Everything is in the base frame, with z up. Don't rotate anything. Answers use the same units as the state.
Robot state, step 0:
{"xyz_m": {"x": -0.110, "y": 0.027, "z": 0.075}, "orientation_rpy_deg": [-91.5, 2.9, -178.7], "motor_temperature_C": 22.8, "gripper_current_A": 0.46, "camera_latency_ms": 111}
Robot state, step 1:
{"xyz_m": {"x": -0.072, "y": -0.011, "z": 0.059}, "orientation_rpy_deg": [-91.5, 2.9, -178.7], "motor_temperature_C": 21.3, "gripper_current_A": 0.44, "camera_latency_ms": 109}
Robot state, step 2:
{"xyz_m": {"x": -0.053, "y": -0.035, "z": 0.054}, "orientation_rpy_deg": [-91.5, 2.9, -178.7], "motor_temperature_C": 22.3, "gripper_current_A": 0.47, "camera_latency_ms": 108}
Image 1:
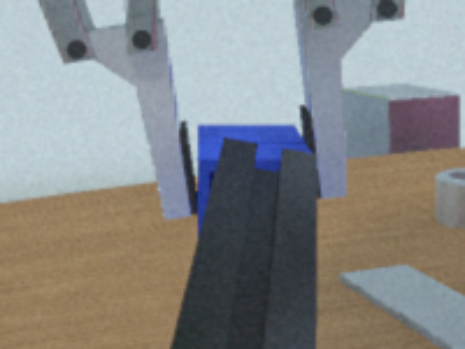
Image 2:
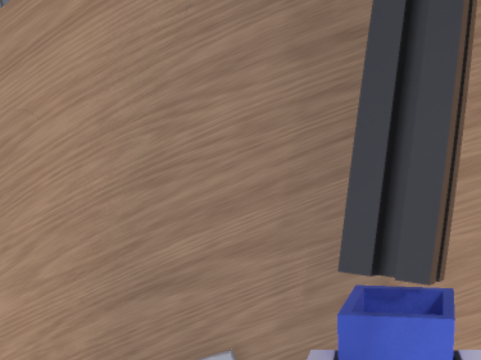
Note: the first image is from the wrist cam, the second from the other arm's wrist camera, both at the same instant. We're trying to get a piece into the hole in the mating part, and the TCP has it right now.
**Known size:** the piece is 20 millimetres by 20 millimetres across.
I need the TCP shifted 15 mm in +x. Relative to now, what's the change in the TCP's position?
{"x": 0.015, "y": 0.000, "z": 0.000}

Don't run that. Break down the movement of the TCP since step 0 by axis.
{"x": 0.057, "y": -0.062, "z": -0.021}

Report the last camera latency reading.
108 ms
